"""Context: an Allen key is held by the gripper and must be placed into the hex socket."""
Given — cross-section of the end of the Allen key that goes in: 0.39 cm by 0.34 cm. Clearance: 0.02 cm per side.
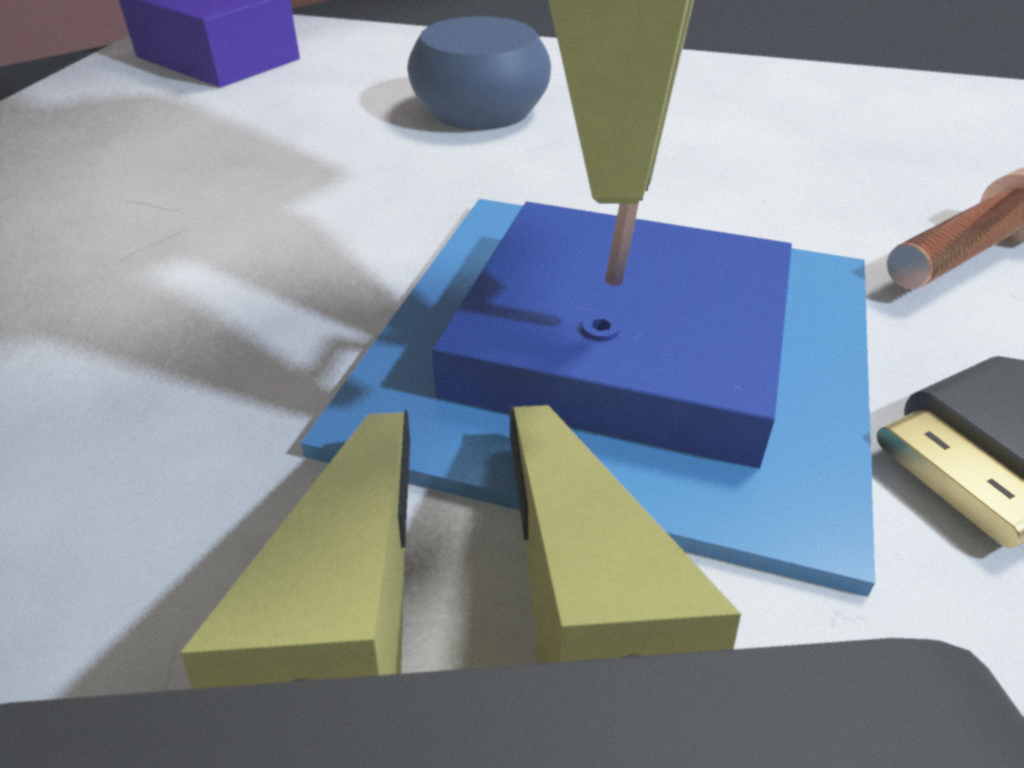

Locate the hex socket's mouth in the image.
(601, 324)
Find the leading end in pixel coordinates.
(613, 281)
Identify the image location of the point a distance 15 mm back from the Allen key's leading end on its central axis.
(627, 212)
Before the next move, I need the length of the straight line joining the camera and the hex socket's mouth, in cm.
15.9 cm
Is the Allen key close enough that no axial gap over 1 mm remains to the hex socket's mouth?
No
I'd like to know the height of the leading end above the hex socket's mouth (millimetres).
10.6 mm
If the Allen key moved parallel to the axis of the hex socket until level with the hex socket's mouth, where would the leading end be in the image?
(609, 325)
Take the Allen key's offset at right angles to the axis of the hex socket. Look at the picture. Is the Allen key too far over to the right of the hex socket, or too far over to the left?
right
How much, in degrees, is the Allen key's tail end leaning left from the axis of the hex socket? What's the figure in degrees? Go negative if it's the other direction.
-4.7
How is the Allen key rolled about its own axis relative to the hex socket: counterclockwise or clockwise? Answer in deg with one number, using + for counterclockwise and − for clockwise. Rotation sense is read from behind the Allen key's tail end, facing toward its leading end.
5.1
